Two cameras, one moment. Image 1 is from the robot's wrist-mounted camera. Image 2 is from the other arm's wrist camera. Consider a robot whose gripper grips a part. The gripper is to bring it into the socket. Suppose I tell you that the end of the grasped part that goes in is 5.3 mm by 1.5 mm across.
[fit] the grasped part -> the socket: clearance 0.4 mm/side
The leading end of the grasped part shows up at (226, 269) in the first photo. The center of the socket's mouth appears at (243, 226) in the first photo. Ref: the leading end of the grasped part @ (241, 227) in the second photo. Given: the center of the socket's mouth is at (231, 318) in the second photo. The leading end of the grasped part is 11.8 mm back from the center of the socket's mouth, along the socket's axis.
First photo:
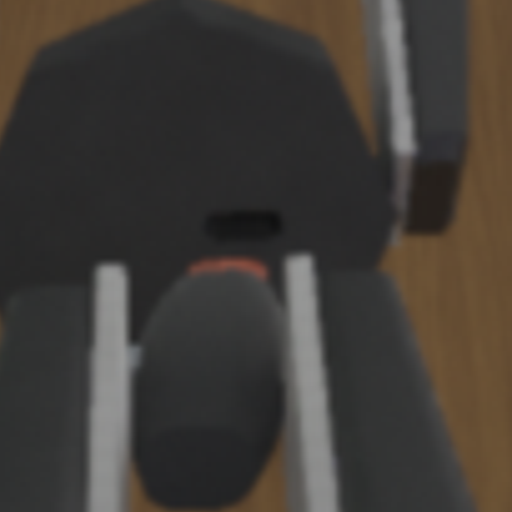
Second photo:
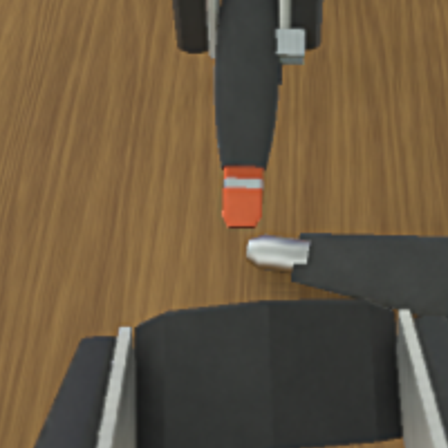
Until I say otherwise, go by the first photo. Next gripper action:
Tilt the part's back end 4° right, pivoting on its tip. Shift the part 2 mm right. Then push it straight in.
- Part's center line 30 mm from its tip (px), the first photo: (206, 407)
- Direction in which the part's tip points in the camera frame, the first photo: [-0.09, -0.04, 1.00]
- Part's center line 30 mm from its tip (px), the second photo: (249, 21)
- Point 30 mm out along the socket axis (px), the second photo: (226, 97)
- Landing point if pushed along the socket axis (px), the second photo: (244, 317)
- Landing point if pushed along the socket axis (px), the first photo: (222, 231)

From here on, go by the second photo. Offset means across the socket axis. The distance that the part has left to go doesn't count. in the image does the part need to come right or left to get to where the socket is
left

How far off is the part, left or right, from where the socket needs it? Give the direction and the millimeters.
2 mm right

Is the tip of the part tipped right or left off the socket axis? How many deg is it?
Left, 4°
